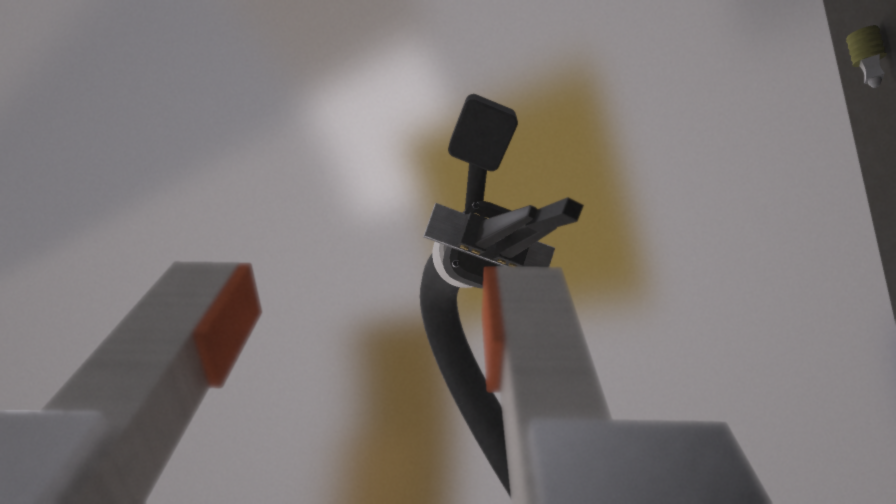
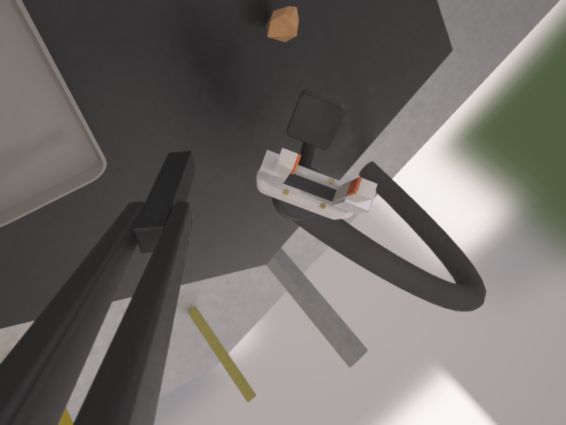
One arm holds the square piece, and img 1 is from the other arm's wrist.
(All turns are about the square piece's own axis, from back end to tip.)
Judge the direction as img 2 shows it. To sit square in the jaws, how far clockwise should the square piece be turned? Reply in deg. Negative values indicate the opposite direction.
4.1
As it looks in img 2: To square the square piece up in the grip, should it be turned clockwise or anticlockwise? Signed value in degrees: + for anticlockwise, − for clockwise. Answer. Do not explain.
-4.1
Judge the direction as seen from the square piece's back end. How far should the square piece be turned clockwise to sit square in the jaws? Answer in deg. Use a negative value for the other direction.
4.1
